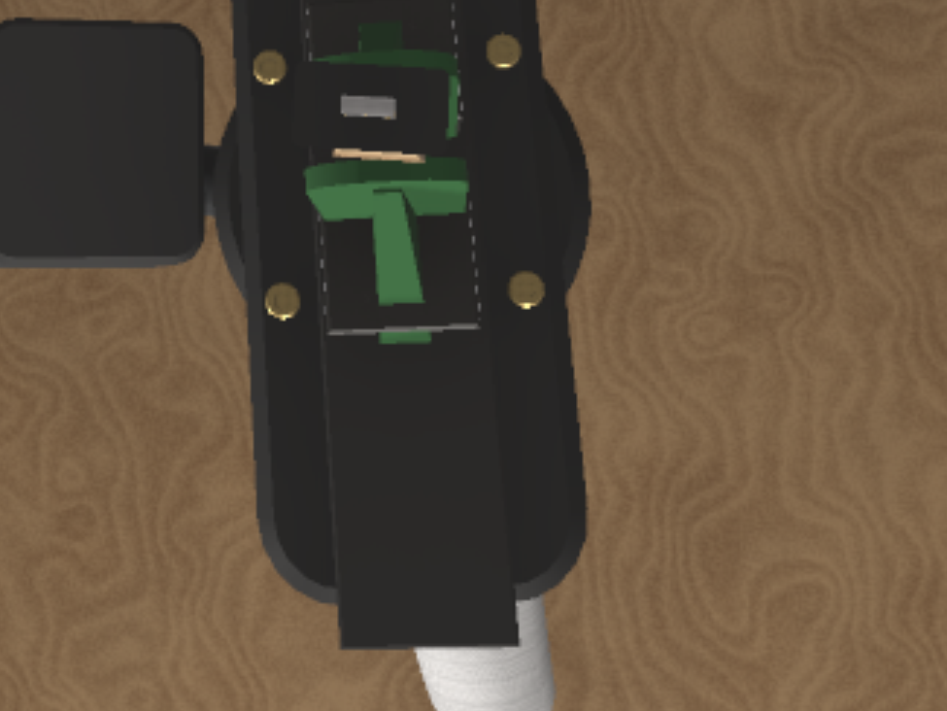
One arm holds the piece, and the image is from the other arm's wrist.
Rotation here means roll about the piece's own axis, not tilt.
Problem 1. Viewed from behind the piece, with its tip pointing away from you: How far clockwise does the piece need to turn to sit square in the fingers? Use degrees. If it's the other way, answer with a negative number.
7
